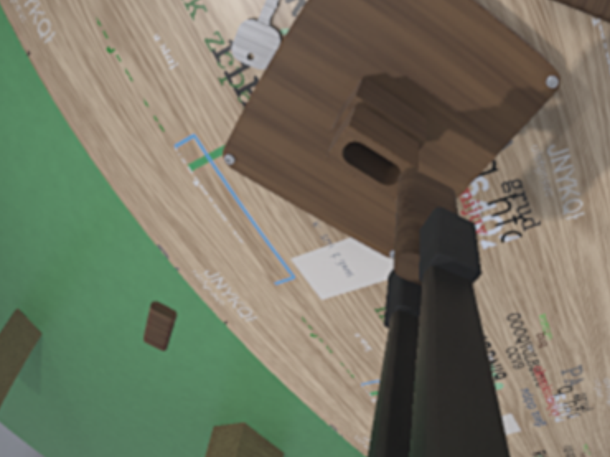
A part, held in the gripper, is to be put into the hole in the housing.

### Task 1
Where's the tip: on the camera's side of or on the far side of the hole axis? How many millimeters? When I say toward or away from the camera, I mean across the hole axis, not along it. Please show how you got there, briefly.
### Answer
Tip at x=427, y=188, hole at x=371, y=163
Gap along the axis ≈ 1.3 mm
Pushed straight in, it lands at x=427, y=186
Its miss has a component of 17.9 px away from the camera
Scale that way ≈ 2.41 px/mm
Offset = 17.9 / 2.41 = 7.4 mm
=> Far side, 7.4 mm
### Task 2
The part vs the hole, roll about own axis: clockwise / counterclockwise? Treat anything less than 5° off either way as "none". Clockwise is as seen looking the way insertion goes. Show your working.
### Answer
Across its tip, its midline runs from x=399, y=175 to x=453, y=200
Matched to the hole, that would run from x=402, y=172 to x=451, y=203
So it's rolled about 7° counterclockwise
=> Counterclockwise
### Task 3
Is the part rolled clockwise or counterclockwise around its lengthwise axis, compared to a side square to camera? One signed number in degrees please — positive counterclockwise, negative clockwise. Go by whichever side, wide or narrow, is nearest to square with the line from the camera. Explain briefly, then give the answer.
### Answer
Across its tip, its midline runs from x=399, y=175 to x=453, y=200
Square to the camera, that would run from x=396, y=190 to x=458, y=186
So it's rolled about 32° clockwise
=> -32
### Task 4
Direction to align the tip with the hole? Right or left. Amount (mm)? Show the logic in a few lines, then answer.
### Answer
Tip at x=427, y=188, hole at x=371, y=163
Gap along the axis ≈ 1.3 mm
Pushed straight in, it lands at x=427, y=186
Its miss has a component of 57.3 px right
Scale that way ≈ 2.77 px/mm
Offset = 57.3 / 2.77 = 20.7 mm
=> Left, 20.7 mm
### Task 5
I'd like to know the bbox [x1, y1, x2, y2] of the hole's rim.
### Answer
[342, 141, 401, 185]
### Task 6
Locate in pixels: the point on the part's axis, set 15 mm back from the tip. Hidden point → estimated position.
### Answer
x=428, y=210
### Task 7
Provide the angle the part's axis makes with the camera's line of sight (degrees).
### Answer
29°
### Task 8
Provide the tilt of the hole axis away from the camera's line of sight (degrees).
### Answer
29°
